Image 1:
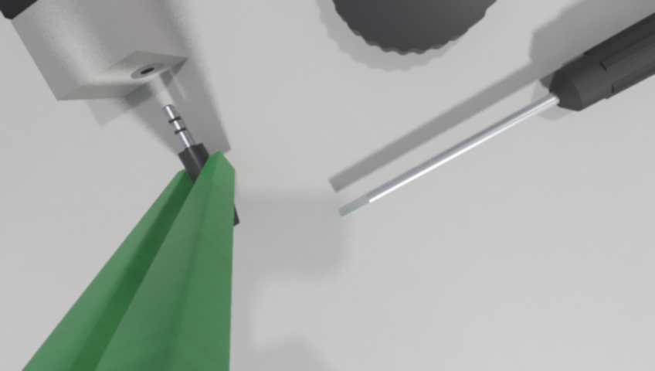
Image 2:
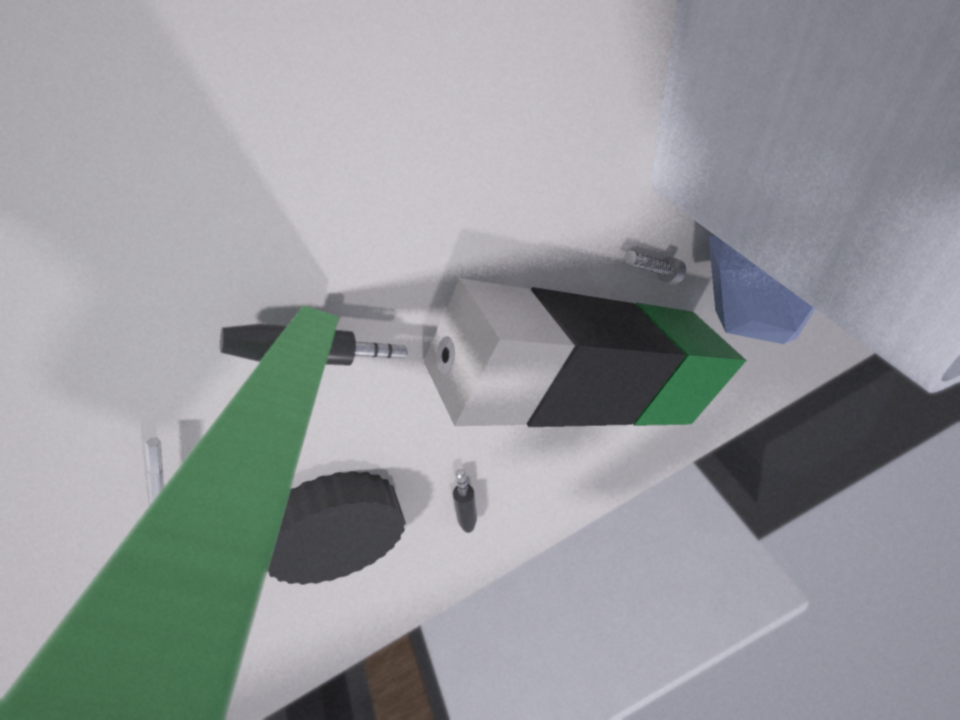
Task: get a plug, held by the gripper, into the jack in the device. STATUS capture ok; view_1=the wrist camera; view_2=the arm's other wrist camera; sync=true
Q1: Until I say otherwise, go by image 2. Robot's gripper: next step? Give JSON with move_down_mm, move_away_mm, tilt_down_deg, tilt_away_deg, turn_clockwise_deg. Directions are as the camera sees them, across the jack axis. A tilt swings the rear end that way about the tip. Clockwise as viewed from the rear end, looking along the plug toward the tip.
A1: {"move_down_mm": 0.2, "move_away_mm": -0.2, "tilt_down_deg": 0, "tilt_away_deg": 0, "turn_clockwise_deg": 0}
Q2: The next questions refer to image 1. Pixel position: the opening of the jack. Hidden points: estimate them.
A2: (147, 70)
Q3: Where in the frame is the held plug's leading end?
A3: (166, 106)
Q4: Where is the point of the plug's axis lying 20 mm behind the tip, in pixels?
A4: (199, 166)
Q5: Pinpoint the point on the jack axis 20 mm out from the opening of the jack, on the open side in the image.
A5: (181, 133)
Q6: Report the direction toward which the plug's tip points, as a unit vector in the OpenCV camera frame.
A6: [-0.44, -0.89, -0.15]
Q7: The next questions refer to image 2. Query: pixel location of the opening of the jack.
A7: (445, 355)
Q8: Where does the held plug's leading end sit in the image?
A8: (405, 352)
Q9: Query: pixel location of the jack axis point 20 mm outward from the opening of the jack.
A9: (371, 350)
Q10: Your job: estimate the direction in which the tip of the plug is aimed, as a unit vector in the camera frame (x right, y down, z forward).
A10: [0.84, 0.05, 0.54]
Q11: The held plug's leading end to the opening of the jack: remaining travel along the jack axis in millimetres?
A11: 11.2 mm
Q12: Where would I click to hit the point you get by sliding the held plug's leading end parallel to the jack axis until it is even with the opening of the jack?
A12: (445, 354)
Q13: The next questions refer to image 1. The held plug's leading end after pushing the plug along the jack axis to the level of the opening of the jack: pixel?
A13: (147, 70)
